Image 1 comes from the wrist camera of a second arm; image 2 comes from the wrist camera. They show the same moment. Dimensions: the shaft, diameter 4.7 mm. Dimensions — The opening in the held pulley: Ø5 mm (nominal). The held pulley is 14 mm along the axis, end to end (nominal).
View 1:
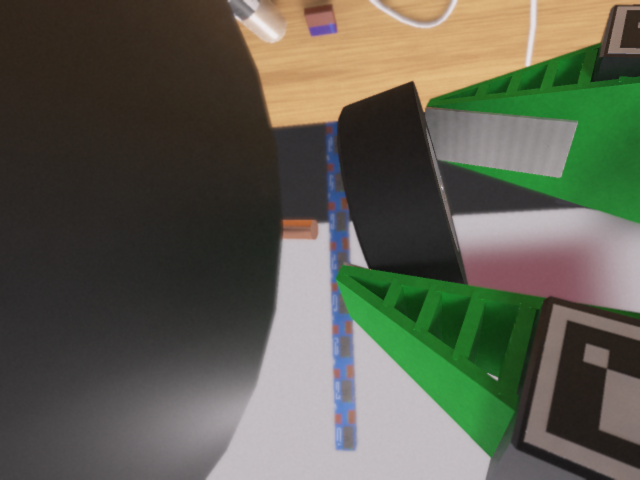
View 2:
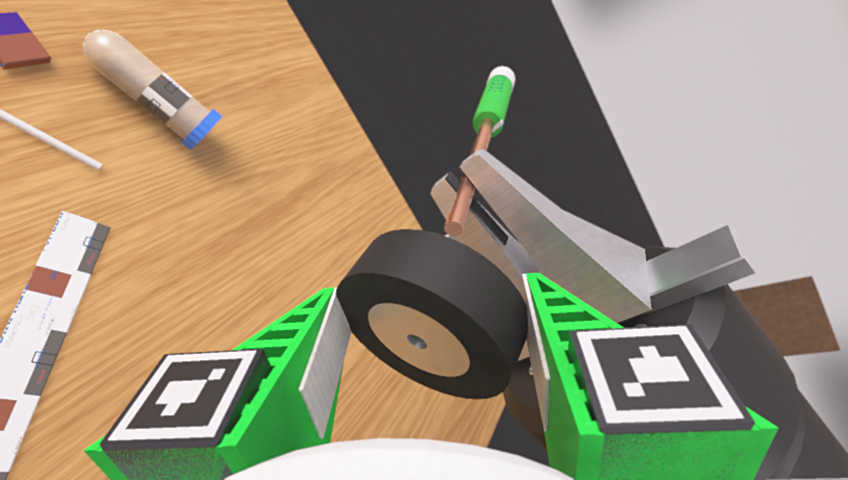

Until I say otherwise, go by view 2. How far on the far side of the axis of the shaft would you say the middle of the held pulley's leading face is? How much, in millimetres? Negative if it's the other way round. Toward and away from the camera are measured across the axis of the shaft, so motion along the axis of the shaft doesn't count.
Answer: 7.0
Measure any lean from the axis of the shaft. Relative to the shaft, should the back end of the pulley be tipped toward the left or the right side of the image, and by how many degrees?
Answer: Toward the right side, 11 degrees
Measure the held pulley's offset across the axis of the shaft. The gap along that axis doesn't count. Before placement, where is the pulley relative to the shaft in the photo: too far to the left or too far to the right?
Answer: It's too far to the right.
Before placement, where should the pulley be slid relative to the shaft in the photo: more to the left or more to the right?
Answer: It should be slid more to the left.
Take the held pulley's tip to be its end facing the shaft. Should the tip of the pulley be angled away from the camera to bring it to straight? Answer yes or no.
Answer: yes
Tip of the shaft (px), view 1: (314, 229)
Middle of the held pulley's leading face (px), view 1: (374, 208)
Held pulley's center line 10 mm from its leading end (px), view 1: (422, 195)
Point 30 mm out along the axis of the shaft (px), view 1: (447, 231)
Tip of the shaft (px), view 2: (453, 228)
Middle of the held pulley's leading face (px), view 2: (444, 294)
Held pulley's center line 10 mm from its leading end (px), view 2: (424, 328)
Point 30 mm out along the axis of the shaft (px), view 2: (425, 316)
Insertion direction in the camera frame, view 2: [0.24, -0.62, 0.75]
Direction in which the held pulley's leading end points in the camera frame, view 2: [0.45, -0.67, 0.59]
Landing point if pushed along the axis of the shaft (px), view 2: (456, 251)
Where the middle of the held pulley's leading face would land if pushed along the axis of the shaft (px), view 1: (303, 209)
